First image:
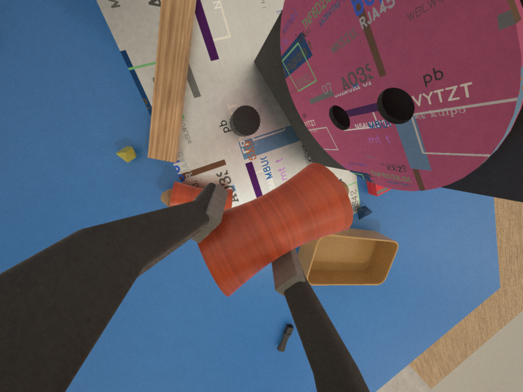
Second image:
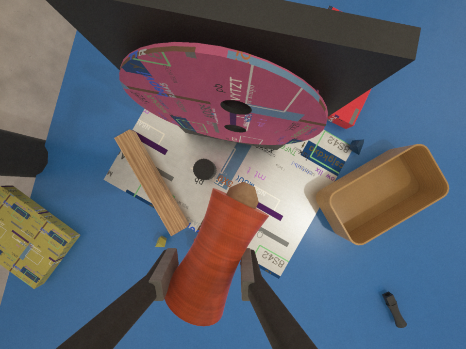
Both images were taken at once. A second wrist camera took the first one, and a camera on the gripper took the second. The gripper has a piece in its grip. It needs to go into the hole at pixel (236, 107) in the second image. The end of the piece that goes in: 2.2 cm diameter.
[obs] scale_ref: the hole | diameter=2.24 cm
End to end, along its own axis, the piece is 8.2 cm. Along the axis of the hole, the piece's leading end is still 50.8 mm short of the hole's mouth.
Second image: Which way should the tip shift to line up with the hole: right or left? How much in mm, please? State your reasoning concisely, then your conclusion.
Tip at (248,184), hole at (236,107)
Gap along the axis ≈ 50.8 mm
Pushed straight in, it lands at (262,111)
Its miss has a component of 26.7 px right
Scale that way ≈ 1.45 px/mm
Offset = 26.7 / 1.45 = 18.4 mm
Final answer: 18.4 mm left
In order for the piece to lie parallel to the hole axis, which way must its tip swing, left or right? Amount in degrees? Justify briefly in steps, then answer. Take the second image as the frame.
Tip at (248,184)
50 mm back along its center line: (216,251)
If it were straight, that would be at (235,256)
The difference has a component of 19.8 px left
At about 1.48 px/mm, that's 19.8 / 1.48 = 13.4 mm
Its back end leans asin(13.4 / 50) = 16° that way, so its tip points right
Final answer: 16° left
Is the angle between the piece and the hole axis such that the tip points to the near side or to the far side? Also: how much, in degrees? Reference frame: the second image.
3° to the far side
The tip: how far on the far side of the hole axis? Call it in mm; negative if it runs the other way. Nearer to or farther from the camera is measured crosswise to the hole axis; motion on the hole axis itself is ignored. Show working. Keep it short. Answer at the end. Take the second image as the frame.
The second image: tip at (248,184), hole at (236,107)
The first image: tip at (343,187), hole at (394,106)
Let g be the gap along the axis, d the offset away from the second image's camera, and s the offset to the right in the second image
s ≈ 18.4 mm
In the second image it looks 45.7 mm out along the axis: 0.92 g + 0.38 d - 0.03 s = 45.7
In the first image it looks 17.6 mm across the axis (down is positive): -0.41 d + 0.91 s = 17.6
Solving: g = 51.1 mm, d = -2.1 mm
Final answer: -2.1
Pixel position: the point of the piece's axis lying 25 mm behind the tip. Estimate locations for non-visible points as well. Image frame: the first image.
(307,206)
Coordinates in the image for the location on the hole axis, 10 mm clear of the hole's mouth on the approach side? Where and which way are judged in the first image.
(381,117)
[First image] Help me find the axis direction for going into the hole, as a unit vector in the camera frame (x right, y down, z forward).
[0.77, -0.63, 0.04]
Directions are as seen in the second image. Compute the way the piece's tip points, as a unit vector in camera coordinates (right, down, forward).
[0.44, -0.90, 0.06]
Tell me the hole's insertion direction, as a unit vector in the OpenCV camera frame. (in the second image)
[0.18, -0.98, 0.00]
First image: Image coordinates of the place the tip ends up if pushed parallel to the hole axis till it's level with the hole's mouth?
(407,134)
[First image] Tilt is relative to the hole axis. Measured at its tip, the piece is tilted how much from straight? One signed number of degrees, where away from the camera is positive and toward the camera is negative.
+11°
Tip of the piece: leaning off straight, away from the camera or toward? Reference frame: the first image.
Away
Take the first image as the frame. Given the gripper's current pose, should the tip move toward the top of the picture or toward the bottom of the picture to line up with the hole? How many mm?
17.1 mm up
